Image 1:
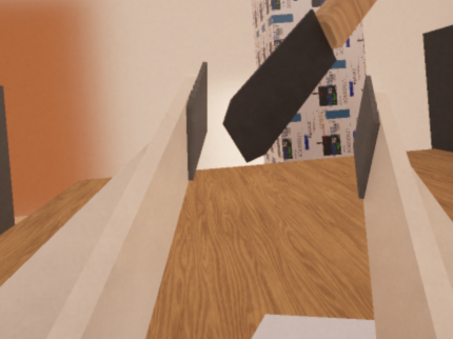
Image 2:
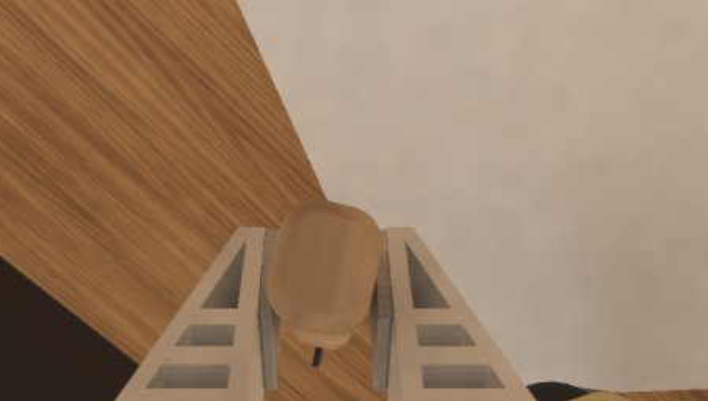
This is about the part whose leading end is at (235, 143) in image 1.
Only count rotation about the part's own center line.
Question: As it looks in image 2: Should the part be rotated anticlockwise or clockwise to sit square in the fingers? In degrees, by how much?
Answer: 14° anticlockwise

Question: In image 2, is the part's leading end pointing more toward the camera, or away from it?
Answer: away
